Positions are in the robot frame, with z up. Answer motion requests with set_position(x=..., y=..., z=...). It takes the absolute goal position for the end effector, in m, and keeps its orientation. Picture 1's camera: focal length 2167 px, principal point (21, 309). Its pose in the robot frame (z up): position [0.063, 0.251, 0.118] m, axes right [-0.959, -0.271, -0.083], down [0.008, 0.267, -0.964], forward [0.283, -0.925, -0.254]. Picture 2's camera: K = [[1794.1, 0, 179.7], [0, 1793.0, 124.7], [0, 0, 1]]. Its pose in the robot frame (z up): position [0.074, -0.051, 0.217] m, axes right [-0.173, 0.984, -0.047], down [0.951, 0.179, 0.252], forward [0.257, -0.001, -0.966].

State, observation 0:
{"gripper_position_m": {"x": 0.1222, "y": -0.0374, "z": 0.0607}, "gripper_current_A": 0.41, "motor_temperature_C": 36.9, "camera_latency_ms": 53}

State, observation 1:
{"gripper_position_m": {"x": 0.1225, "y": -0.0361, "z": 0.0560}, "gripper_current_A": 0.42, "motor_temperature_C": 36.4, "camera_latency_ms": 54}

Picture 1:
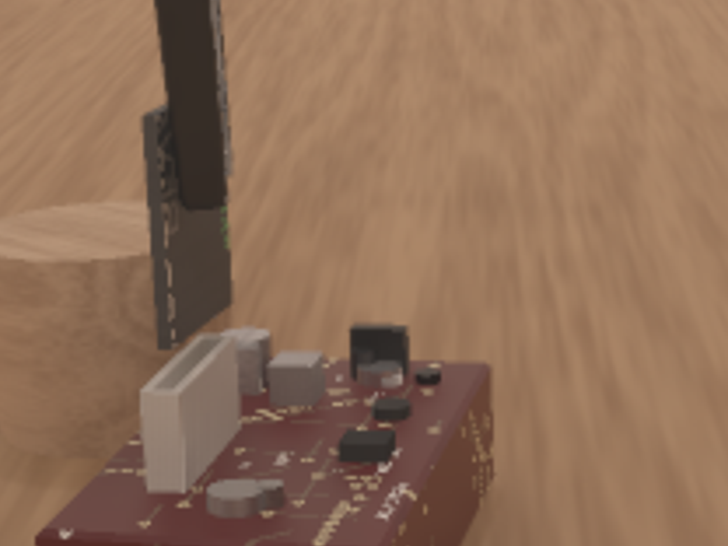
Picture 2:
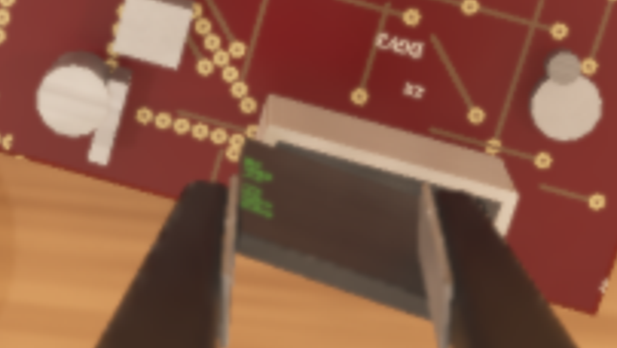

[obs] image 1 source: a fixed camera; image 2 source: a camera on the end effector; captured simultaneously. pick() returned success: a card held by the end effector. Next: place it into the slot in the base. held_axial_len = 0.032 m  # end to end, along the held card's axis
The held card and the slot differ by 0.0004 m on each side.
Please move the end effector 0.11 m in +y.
set_position(x=0.1225, y=0.0739, z=0.0560)
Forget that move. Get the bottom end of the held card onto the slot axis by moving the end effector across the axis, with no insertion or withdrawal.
set_position(x=0.1231, y=-0.0321, z=0.0560)
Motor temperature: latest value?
36.4 C
